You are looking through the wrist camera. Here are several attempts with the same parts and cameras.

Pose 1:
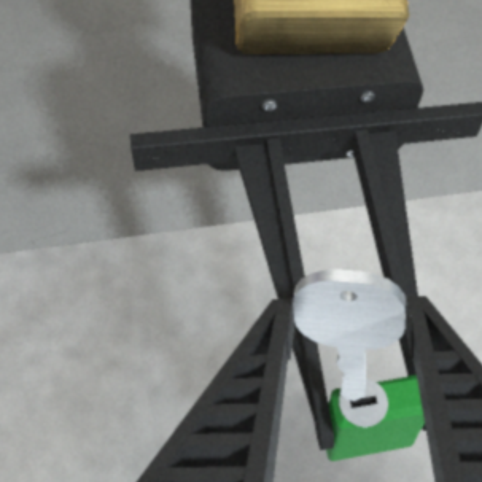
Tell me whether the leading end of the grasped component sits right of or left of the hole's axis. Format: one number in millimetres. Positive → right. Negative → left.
-3.5

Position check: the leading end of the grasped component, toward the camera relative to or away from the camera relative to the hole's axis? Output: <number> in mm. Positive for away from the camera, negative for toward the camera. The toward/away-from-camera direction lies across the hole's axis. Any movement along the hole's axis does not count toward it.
-2.2

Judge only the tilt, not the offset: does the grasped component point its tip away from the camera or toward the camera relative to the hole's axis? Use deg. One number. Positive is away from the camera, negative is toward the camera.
-5

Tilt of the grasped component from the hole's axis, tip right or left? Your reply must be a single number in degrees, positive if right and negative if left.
9

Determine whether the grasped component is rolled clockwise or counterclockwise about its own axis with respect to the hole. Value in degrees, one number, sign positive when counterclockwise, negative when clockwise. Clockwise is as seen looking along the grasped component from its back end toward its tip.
-19

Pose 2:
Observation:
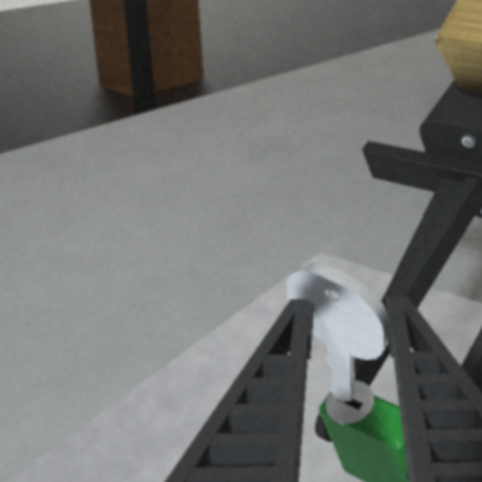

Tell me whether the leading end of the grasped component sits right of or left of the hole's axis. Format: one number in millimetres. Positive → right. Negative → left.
-1.7

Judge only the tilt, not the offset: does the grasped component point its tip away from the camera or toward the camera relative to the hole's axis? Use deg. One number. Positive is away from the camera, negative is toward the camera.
12

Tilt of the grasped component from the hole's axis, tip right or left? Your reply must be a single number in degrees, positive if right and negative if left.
-9

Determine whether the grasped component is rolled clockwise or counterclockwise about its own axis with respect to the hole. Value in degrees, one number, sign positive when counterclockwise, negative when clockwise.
3

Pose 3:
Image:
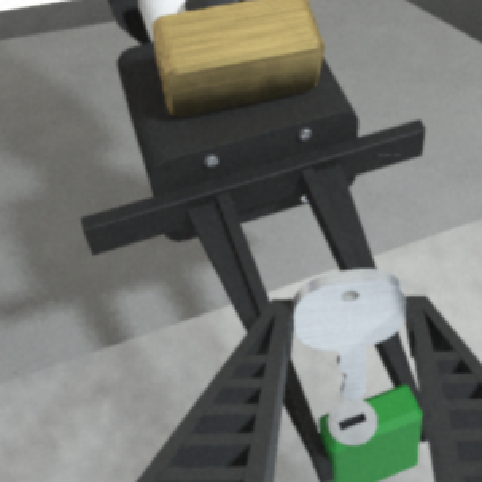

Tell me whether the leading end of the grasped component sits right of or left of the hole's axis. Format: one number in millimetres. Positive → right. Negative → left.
0.0

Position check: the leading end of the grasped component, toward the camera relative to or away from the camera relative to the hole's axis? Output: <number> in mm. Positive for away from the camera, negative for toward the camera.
3.3

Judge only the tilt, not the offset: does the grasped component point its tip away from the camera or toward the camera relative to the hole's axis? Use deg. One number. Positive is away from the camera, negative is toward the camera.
0

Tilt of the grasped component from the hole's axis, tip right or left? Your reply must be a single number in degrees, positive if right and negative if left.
0

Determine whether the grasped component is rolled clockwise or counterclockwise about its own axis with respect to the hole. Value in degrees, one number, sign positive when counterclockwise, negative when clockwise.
-14

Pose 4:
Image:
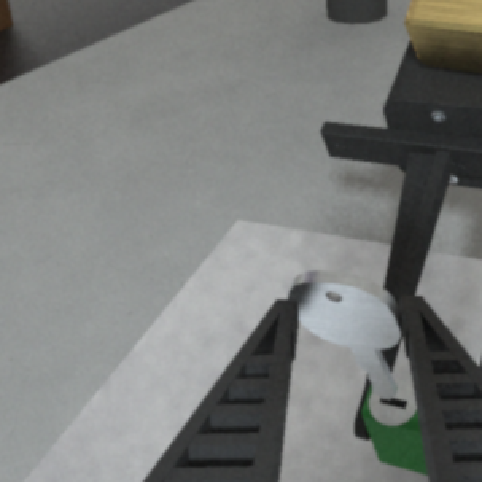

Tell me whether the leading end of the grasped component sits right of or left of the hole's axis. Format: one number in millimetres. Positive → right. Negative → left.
-1.2

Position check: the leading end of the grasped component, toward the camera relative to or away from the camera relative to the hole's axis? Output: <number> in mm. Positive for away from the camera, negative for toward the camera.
-1.7

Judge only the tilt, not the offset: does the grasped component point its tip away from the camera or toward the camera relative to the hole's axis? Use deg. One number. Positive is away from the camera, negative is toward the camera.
-3

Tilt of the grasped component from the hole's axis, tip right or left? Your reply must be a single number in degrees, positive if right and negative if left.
5

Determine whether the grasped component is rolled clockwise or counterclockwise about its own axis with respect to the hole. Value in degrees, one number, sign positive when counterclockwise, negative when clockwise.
3

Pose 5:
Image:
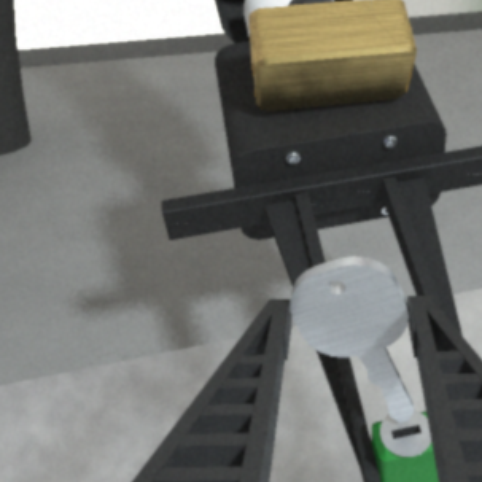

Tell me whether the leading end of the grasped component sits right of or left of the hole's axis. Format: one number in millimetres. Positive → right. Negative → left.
-0.6

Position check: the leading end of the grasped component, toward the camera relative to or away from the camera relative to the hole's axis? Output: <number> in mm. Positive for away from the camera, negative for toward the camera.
2.0

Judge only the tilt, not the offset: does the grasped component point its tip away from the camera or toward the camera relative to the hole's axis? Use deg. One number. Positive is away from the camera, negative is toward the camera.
-8

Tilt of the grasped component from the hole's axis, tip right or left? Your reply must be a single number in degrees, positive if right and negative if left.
20

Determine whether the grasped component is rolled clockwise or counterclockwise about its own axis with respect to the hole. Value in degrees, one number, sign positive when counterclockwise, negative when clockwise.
-12

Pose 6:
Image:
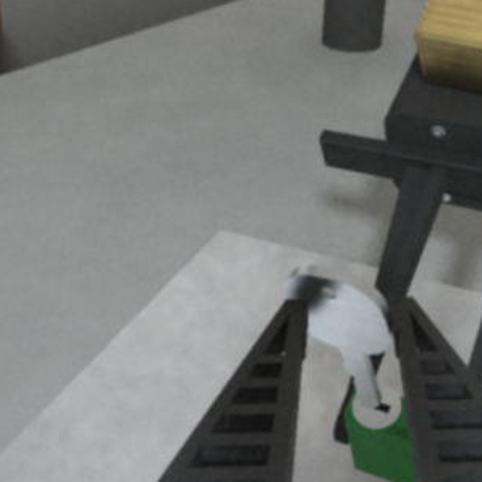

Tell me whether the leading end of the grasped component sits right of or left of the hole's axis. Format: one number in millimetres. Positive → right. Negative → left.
-1.6

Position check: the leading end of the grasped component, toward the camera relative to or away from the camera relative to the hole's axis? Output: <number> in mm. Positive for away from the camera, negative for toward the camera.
-3.1

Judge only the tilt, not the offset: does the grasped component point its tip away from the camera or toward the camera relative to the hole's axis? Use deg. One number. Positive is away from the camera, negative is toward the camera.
-3

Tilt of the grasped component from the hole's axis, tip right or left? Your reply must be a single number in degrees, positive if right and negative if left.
6

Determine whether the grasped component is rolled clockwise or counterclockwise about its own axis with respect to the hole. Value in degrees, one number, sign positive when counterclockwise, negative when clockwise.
-2

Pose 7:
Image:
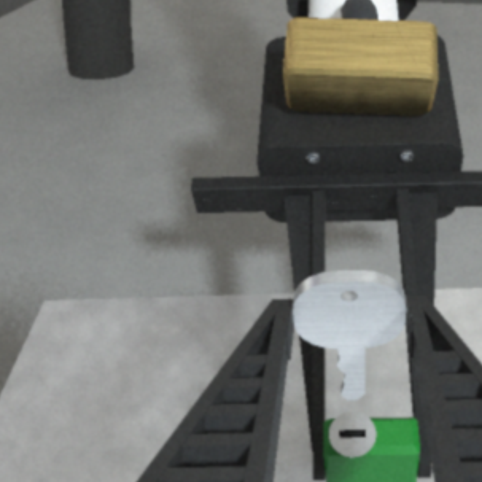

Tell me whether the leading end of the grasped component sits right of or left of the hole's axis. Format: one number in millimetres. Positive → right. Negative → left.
0.0

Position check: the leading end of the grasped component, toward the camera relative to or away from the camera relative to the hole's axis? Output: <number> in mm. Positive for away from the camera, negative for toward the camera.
0.0

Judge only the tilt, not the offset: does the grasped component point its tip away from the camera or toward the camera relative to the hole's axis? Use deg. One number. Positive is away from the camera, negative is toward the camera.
0

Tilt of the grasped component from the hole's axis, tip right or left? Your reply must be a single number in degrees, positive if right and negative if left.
0

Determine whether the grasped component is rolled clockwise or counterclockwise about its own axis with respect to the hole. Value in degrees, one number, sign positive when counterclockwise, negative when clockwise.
0

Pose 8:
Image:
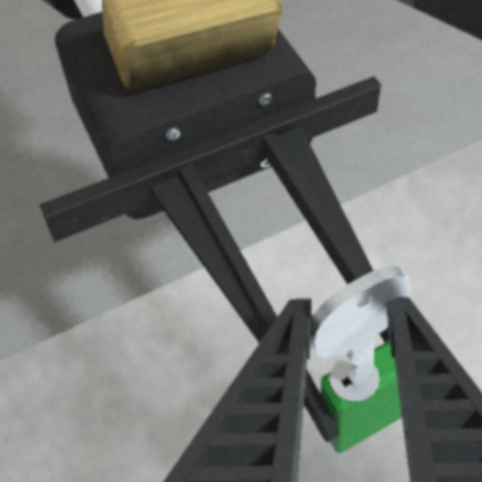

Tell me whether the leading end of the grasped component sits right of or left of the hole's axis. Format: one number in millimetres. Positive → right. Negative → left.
1.4

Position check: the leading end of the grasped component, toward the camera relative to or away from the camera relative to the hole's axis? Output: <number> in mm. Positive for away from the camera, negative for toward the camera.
-0.5

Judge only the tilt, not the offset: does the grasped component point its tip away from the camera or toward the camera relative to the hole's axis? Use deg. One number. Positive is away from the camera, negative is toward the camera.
5

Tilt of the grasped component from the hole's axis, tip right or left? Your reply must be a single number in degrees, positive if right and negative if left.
1

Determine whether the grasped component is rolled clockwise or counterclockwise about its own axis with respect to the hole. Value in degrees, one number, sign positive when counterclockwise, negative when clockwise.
1
